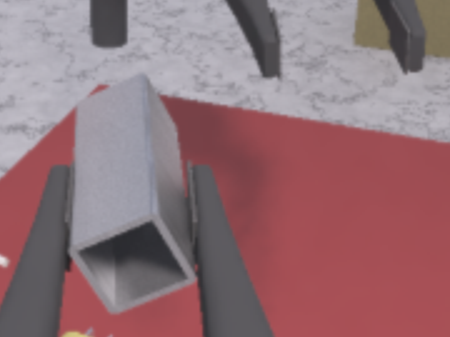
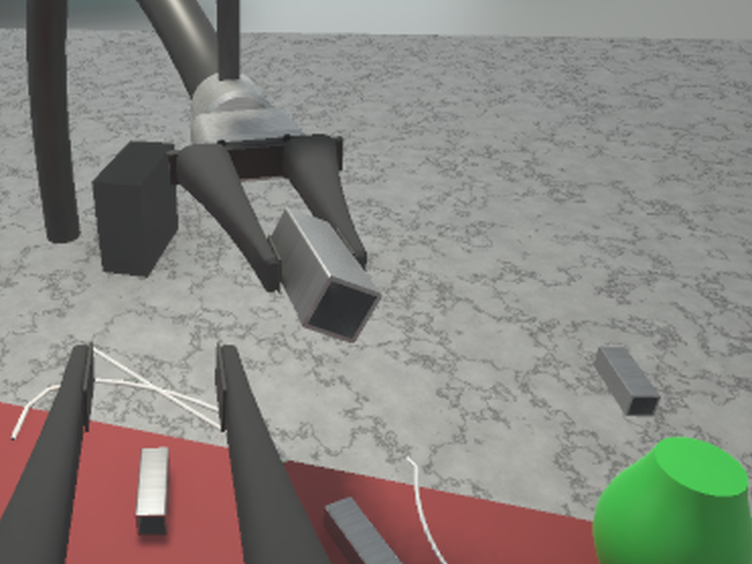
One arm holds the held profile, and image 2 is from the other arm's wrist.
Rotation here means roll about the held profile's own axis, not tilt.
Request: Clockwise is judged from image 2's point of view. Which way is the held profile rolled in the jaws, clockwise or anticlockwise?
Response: Clockwise
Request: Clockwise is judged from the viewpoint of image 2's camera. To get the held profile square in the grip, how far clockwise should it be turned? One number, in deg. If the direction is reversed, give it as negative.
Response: -27
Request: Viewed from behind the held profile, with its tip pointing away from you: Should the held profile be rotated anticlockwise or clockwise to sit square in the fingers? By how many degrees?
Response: 27 degrees clockwise
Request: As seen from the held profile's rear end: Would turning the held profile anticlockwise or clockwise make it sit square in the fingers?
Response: Clockwise
